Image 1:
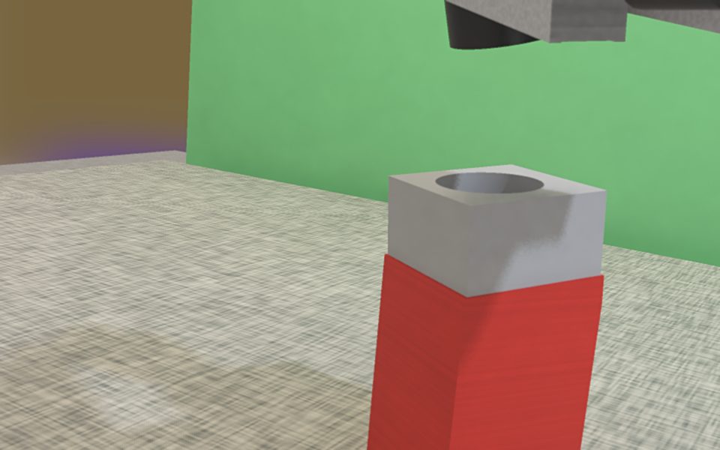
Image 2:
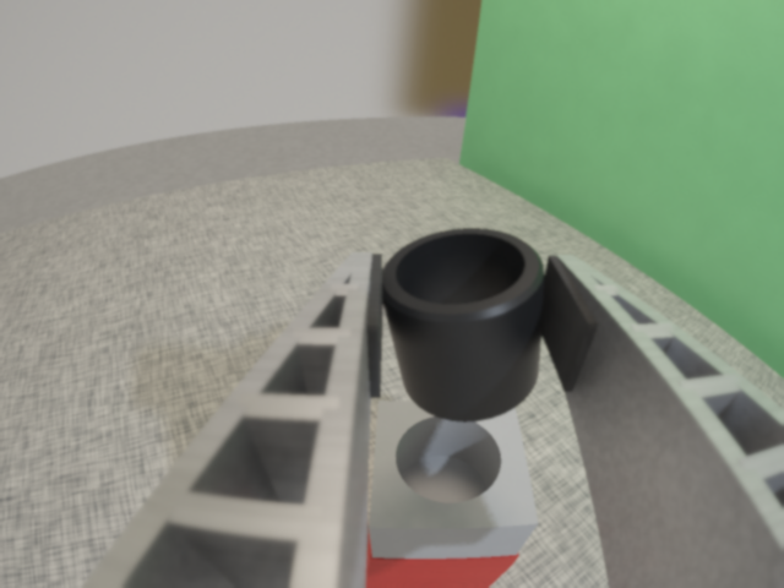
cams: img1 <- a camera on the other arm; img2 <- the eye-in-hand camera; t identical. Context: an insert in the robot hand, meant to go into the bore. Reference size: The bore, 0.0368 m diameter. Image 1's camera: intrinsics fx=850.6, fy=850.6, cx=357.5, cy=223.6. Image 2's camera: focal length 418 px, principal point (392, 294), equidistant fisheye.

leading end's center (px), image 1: (504, 38)
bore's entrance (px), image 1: (489, 182)
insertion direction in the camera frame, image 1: [0.00, 0.97, 0.25]
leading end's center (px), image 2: (470, 366)
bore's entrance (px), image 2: (448, 456)
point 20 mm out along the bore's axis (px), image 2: (455, 421)
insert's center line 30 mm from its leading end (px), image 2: (460, 266)
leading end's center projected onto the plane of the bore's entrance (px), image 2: (451, 466)
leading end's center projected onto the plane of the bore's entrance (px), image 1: (497, 184)

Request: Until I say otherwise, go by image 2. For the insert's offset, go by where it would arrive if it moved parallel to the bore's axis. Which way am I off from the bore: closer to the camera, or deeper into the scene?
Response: Closer to the camera.

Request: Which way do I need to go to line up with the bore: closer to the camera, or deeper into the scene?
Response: Deeper into the scene.

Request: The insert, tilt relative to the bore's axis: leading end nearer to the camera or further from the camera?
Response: further

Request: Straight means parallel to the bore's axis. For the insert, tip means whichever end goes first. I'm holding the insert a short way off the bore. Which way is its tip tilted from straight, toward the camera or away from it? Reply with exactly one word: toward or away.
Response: away

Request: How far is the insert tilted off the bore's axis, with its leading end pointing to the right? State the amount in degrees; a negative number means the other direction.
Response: 10

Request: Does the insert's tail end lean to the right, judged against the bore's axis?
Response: no
